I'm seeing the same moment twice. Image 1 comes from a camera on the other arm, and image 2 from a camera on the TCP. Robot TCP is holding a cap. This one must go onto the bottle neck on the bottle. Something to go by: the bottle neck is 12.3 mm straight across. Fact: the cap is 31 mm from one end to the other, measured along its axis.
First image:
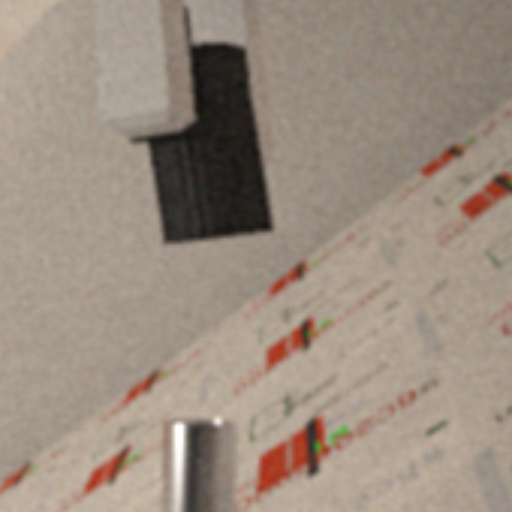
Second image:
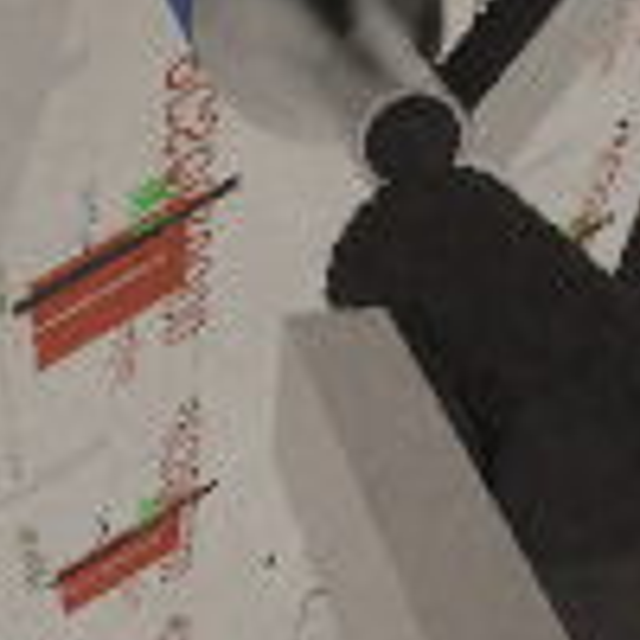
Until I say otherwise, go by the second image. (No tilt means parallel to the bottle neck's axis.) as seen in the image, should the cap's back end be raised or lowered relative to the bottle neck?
it should be raised.
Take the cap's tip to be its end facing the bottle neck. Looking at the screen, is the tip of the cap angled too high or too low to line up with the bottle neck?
Too high
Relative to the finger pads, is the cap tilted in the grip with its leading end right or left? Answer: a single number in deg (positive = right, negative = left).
-10
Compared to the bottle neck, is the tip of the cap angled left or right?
Left.
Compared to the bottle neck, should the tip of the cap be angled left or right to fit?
Right.
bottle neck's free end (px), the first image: [200, 421]
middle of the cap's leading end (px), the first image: [219, 237]
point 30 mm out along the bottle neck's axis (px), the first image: [197, 233]
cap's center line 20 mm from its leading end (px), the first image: [199, 120]
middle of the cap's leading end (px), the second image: [428, 266]
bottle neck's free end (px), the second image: [413, 141]
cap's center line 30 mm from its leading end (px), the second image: [605, 450]
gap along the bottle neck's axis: 30.1 mm
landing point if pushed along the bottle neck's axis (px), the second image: [345, 139]
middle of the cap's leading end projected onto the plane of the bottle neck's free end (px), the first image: [222, 419]
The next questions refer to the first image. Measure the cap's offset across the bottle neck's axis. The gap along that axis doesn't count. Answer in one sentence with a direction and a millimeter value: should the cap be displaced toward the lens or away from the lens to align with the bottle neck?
It should be displaced 6.0 mm toward the lens.
